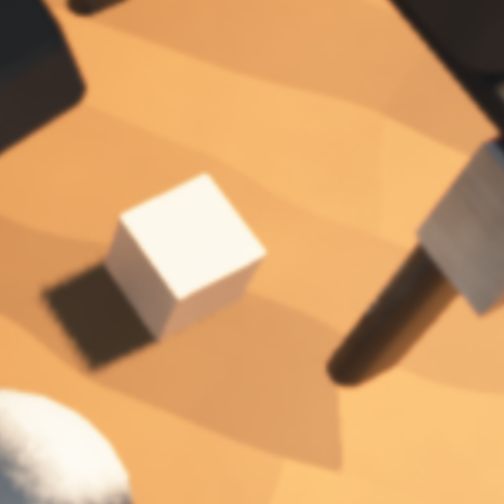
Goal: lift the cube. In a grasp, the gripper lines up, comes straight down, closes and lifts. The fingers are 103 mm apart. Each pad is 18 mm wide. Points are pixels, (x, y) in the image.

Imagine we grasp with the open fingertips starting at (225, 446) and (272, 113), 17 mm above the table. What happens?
A finger catches its edge, and pushes it aside.
